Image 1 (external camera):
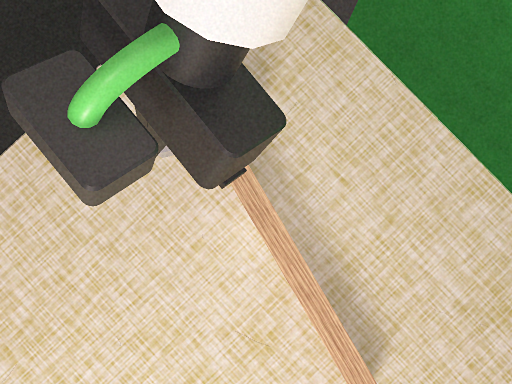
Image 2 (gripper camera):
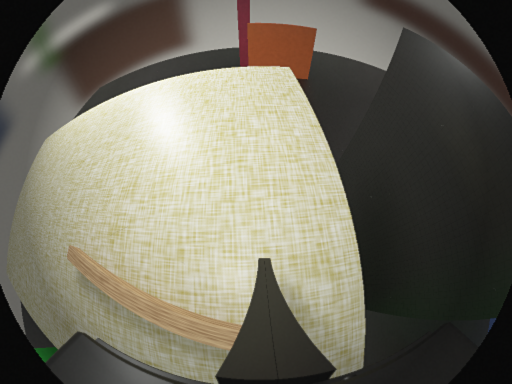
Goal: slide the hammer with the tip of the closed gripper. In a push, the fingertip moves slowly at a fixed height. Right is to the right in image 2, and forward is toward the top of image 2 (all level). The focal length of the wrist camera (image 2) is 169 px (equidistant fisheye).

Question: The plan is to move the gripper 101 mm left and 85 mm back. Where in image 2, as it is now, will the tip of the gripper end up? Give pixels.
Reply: [149, 338]

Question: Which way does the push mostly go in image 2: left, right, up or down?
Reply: left

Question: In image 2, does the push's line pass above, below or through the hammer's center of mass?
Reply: Above it

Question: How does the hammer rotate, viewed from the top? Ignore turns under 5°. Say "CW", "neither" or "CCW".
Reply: CCW

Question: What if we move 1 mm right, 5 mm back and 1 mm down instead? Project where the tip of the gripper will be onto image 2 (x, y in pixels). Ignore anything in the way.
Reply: [265, 266]

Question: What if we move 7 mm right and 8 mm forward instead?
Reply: [273, 250]

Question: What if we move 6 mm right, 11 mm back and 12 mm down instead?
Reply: [270, 273]
